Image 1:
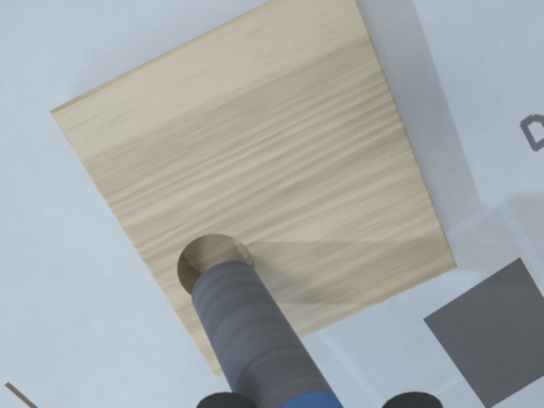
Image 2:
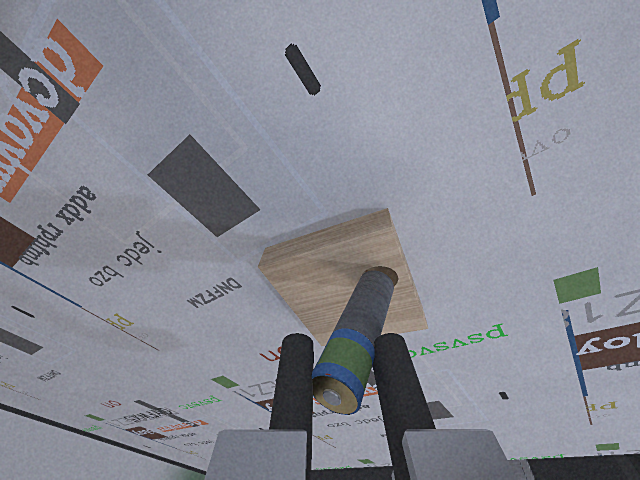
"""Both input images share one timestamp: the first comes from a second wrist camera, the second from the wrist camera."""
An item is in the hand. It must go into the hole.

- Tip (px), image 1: (225, 288)
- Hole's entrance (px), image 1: (215, 269)
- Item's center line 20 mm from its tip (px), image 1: (253, 341)
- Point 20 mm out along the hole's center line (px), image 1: (215, 307)
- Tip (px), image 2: (376, 285)
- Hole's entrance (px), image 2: (379, 279)
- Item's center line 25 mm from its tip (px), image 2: (364, 315)
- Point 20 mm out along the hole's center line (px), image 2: (382, 309)
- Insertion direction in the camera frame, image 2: [0.09, -0.62, 0.78]
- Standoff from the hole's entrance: 6.5 mm
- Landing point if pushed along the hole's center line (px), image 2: (375, 276)
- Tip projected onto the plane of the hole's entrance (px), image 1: (224, 277)
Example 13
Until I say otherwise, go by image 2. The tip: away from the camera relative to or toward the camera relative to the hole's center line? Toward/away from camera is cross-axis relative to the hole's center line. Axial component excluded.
Toward
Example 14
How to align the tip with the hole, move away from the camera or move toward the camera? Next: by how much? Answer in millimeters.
3.0 mm away
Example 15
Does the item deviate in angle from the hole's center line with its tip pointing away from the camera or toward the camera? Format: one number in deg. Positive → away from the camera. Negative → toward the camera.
15.3
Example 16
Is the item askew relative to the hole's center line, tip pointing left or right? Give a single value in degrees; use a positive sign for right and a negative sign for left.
15.5
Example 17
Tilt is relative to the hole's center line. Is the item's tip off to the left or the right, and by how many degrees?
The right, 15.5°
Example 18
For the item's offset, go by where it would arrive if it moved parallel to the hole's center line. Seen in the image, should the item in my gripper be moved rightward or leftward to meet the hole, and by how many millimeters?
Rightward, 1.8 mm
